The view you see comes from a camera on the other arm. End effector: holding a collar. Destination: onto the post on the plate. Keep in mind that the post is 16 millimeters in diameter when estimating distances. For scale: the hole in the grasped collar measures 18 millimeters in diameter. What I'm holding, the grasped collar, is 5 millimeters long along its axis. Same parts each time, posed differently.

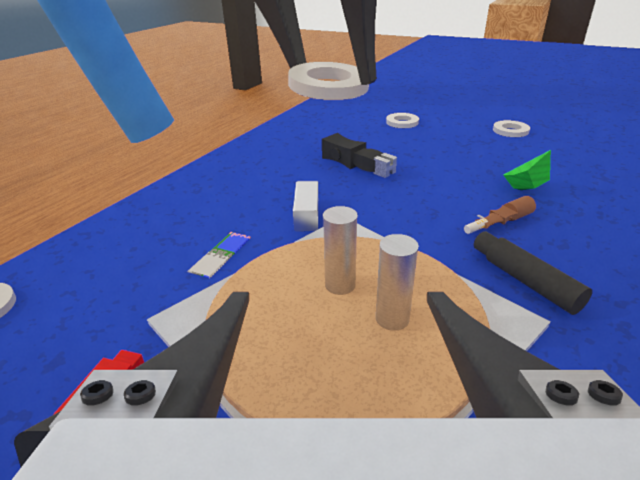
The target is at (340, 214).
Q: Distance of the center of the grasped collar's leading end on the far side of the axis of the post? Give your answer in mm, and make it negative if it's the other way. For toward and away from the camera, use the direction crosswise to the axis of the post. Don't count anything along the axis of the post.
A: 4.4
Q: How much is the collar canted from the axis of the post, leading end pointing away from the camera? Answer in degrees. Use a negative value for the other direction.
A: 3
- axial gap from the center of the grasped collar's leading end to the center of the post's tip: 58.0 mm

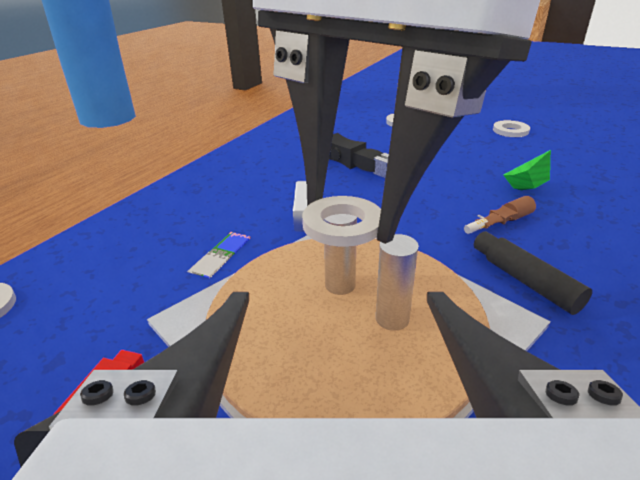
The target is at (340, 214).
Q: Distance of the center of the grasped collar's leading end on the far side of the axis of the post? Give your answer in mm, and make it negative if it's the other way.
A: -26.3
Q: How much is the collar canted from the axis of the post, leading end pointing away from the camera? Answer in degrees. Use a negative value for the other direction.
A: -1
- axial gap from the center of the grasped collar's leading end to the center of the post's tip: 10.9 mm
